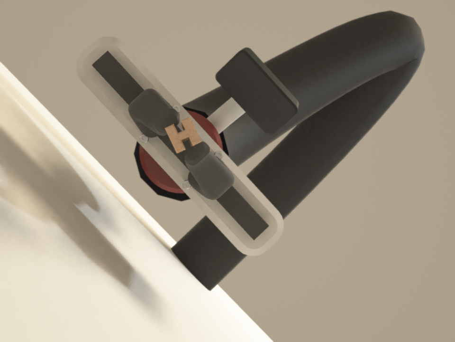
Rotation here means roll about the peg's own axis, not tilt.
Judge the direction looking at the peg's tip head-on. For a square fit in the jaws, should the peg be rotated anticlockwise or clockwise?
Anticlockwise

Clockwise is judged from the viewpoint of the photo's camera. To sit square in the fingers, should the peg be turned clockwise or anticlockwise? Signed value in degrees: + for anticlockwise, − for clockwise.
17

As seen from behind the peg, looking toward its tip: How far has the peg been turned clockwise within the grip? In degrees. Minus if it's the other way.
-17

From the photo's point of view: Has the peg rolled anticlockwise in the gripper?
No
